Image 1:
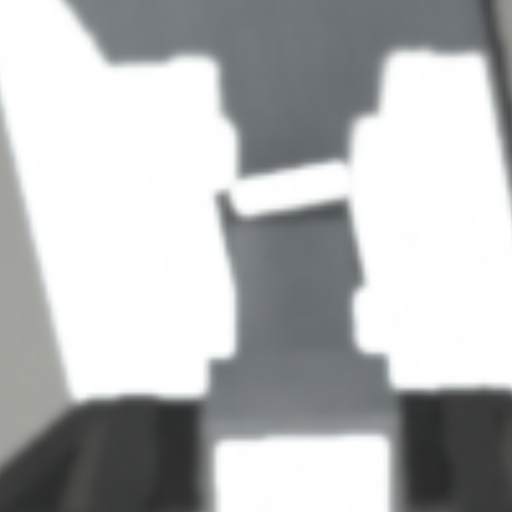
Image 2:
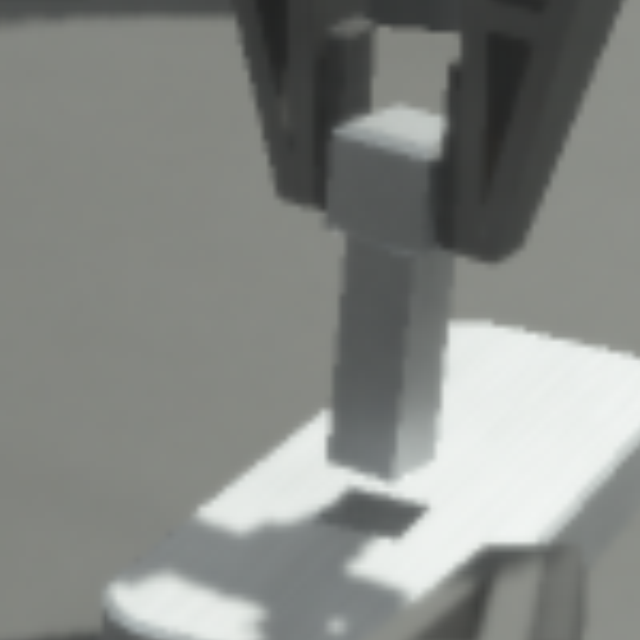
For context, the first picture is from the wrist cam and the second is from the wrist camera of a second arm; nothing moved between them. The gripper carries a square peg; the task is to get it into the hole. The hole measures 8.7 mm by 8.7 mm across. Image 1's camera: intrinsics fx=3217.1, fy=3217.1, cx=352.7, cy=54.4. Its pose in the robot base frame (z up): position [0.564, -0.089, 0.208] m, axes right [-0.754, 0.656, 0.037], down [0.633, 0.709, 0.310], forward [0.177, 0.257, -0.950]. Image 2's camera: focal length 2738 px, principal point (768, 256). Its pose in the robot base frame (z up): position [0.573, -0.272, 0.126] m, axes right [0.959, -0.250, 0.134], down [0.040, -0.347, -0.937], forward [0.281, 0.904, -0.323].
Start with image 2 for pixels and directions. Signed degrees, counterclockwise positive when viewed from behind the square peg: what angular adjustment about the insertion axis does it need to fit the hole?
+9.7
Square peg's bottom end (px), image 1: (291, 276)
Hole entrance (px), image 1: (290, 240)
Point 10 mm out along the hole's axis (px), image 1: (293, 298)
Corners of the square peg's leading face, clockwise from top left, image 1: (229, 222), (349, 218), (351, 329), (233, 333)
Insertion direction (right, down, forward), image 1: [-0.04, -0.31, 0.95]
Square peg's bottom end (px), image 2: (380, 462)
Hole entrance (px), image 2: (372, 511)
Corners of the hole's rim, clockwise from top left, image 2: (313, 518), (349, 485), (430, 505), (396, 538)
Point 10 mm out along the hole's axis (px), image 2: (381, 418)
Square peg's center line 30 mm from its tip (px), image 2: (408, 171)
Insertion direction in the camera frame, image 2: [-0.13, 0.94, 0.32]
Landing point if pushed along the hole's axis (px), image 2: (375, 510)
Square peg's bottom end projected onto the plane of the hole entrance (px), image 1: (289, 246)
